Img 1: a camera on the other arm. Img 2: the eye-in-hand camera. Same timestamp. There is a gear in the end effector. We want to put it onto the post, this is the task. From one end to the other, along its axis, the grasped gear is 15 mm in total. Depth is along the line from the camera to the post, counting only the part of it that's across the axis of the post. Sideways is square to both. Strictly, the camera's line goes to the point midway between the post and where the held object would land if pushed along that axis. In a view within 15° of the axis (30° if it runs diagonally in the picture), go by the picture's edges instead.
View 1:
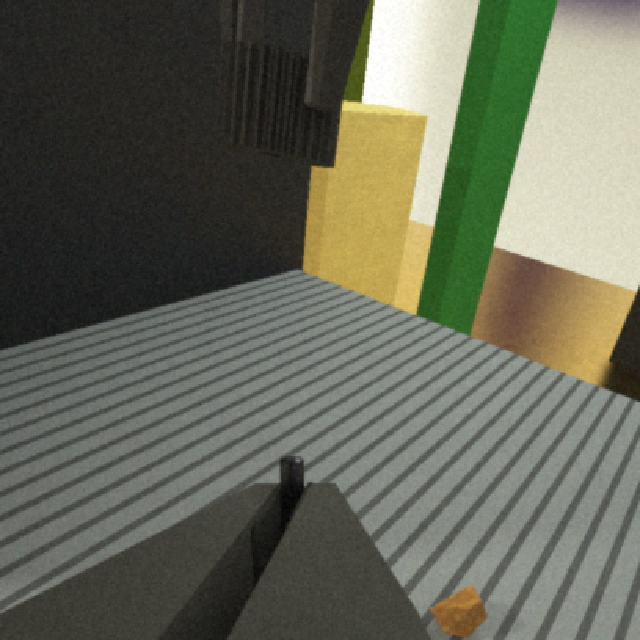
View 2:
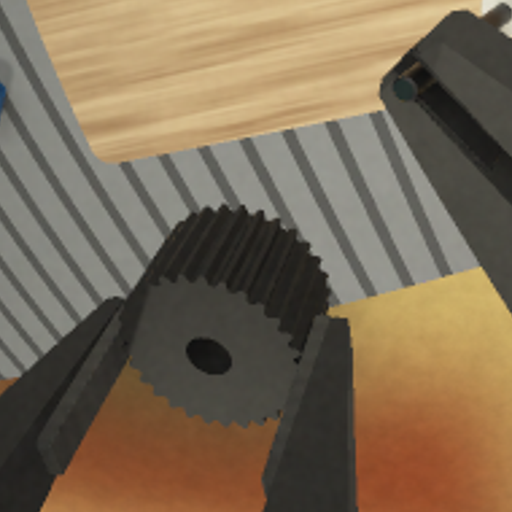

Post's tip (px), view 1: [291, 457]
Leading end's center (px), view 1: [276, 155]
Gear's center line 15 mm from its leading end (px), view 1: [284, 64]
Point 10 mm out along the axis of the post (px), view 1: [290, 410]
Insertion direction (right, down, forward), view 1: [0.01, 0.99, 0.11]
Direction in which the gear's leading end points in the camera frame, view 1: [-0.17, 0.93, 0.33]
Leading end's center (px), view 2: [245, 280]
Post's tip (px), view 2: [403, 90]
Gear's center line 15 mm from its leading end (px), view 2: [209, 355]
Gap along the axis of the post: 58.4 mm
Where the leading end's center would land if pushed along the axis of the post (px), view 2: [425, 118]
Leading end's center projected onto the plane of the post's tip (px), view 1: [284, 462]
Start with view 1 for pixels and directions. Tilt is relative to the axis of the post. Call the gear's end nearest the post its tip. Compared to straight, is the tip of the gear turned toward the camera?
No
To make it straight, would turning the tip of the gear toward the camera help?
Yes
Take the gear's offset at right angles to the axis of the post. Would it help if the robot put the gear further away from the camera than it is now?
Yes
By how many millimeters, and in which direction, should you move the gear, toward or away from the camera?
6.2 mm away from the camera
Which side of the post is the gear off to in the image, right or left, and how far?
Left, 1.6 mm
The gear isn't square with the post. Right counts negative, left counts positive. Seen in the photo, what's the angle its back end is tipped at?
-8°
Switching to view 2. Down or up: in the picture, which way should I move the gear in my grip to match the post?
up
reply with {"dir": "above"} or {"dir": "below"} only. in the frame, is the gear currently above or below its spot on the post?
{"dir": "below"}
